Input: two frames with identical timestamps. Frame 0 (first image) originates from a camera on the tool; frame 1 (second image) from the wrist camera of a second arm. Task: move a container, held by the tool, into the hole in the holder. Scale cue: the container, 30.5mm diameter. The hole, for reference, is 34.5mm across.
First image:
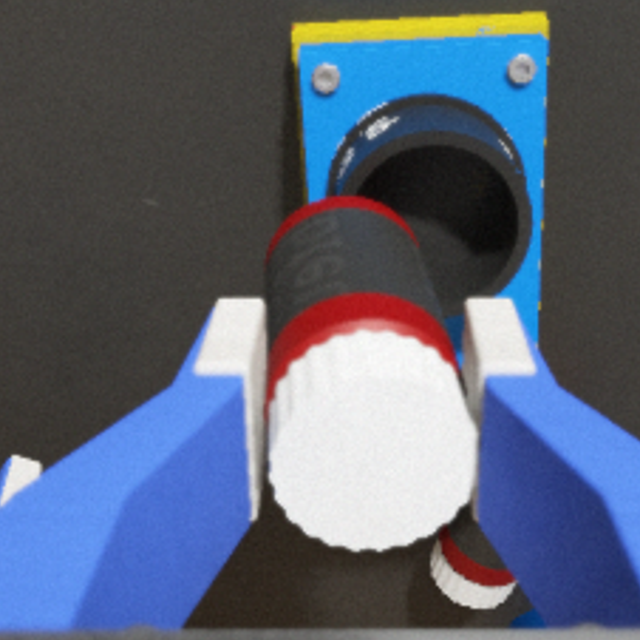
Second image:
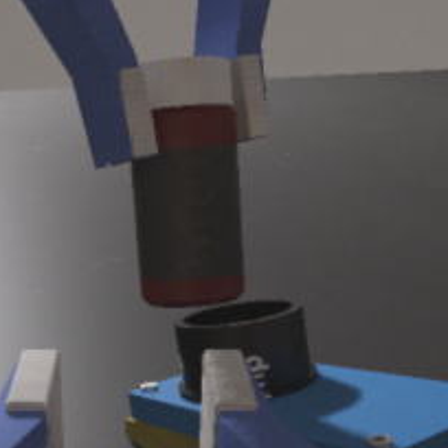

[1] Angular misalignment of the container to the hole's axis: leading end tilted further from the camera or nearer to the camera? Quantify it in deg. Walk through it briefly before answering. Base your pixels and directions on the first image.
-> Leading end at (342, 265)
50 mm back along its center line: (365, 403)
If it were straight, that would be at (338, 393)
The difference has a component of 12.8 px further from the camera
At about 5.82 px/mm, that's 12.8 / 5.82 = 2.2 mm
Its tail end leans asin(2.2 / 50) = 3° that way, so its leading end points nearer to the camera
So: 3° nearer

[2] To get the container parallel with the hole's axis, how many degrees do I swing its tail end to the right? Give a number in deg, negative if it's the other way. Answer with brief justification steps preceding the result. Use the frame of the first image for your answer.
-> Leading end at (342, 265)
50 mm back along its center line: (365, 403)
If it were straight, that would be at (338, 393)
The difference has a component of 25.3 px to the right
At about 6.64 px/mm, that's 25.3 / 6.64 = 3.8 mm
Its tail end leans asin(3.8 / 50) = 4° that way, so its leading end points to the left
So: -4

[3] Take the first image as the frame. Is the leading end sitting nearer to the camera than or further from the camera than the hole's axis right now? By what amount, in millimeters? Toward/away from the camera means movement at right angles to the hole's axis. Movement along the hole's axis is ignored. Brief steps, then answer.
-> The first image: leading end at (342, 265), hole at (433, 228)
The second image: leading end at (193, 300), hole at (237, 312)
Let g be the gap along the axis, d the offset away from the first image's camera, and s the offset to the right in the first image
s ≈ -18.5 mm
In the first image it looks 3.4 mm out along the axis: 0.35 g + 0.93 d + 0.12 s = 3.4
In the second image it looks 5.5 mm out along the axis: 0.98 g - 0.14 d + 0.11 s = 5.5
Solving: g = 8.1 mm, d = 3.0 mm
So: 3.0 mm further

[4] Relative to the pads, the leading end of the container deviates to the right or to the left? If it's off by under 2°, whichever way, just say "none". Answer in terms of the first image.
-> Left
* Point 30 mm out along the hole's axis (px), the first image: (445, 288)
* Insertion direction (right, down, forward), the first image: [-0.01, -0.42, 0.91]
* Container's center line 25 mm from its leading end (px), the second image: (187, 215)
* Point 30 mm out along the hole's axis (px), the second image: (223, 216)
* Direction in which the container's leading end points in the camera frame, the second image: [0.08, 0.97, 0.21]
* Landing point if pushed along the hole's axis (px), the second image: (197, 326)
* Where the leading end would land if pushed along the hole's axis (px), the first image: (343, 250)

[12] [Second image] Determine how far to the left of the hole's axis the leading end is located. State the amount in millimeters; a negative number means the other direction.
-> 12.5

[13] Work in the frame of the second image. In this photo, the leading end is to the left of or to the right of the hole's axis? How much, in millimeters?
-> 12.5 mm left

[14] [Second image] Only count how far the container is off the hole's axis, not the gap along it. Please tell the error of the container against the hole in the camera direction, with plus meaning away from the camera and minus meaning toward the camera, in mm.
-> -14.0 mm

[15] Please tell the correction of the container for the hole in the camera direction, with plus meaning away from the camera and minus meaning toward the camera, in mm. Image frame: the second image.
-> +14.0 mm

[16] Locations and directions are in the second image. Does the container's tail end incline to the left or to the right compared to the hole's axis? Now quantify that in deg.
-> 5° right

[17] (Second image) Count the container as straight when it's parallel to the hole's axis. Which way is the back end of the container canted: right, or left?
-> It's canted right.
